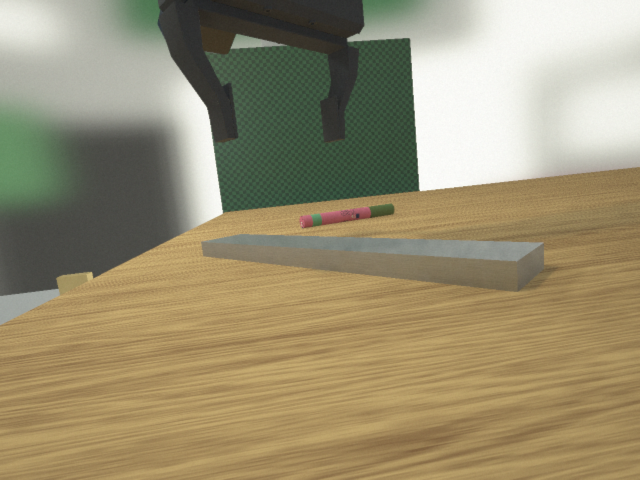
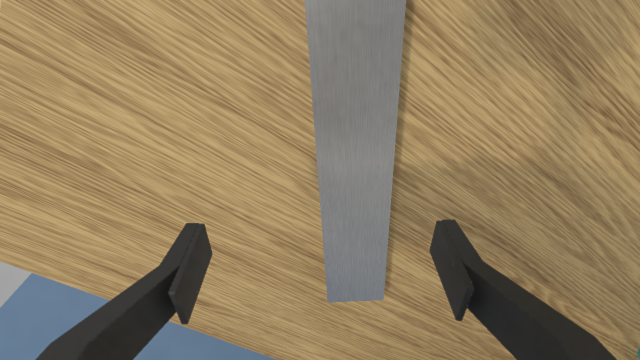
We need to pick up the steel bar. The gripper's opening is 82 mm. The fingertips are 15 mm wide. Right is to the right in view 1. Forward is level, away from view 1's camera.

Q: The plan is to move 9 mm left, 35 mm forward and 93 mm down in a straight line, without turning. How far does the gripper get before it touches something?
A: About 91 mm
